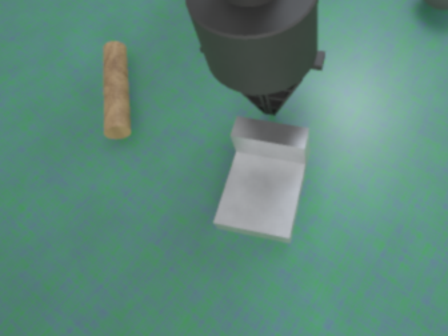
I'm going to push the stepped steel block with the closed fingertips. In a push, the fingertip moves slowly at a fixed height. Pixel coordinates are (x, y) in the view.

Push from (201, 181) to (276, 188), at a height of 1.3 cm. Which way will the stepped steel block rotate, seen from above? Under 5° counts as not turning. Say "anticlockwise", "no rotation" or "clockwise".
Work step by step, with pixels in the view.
In the view, it goes mostly right.
The center of mass is at (267, 171).
The push's line passes below the center of mass.
Pushing right, below the center of mass, turns it counterclockwise.
Answer: anticlockwise
